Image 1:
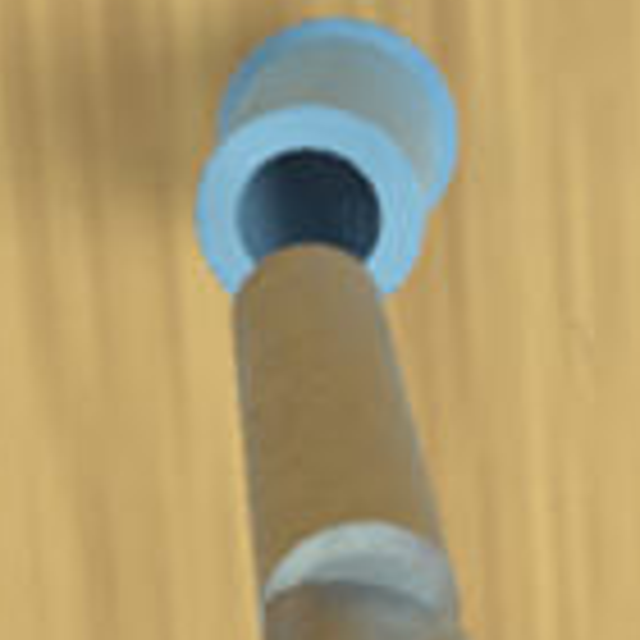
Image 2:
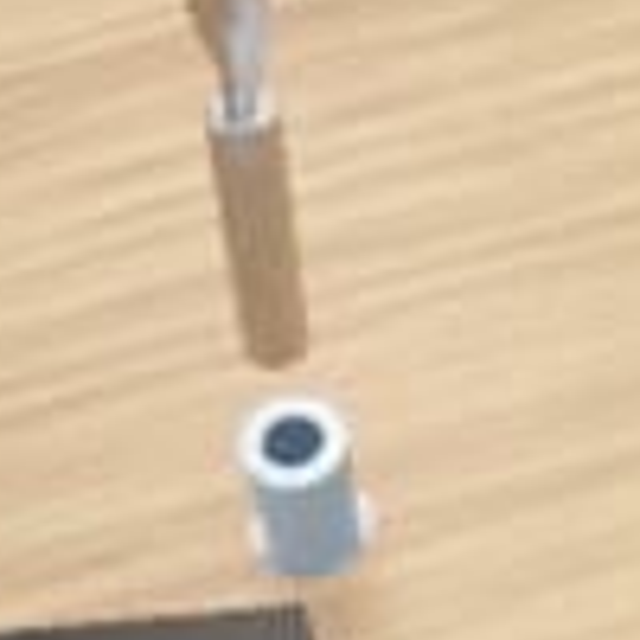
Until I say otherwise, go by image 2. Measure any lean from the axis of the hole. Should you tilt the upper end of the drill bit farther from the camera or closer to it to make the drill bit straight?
closer

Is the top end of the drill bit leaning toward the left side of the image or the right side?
Right side

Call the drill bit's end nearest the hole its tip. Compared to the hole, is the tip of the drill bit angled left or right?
Left.

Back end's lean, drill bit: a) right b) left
a

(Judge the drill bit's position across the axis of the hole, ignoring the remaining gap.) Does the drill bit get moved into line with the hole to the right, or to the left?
left

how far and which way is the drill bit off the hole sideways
0.8 mm right

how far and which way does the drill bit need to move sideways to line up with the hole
0.8 mm left

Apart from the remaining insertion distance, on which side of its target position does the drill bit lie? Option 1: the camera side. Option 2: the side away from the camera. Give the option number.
2

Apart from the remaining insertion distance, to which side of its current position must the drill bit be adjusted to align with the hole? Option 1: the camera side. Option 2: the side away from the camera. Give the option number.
1

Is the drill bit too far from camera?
Yes
